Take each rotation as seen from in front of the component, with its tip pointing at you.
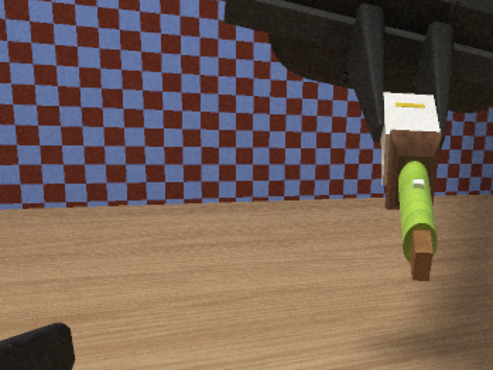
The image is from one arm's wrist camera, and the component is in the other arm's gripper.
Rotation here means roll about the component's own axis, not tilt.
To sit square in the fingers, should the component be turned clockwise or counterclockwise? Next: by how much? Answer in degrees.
clockwise, 10°

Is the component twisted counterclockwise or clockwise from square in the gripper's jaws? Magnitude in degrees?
counterclockwise, 10°
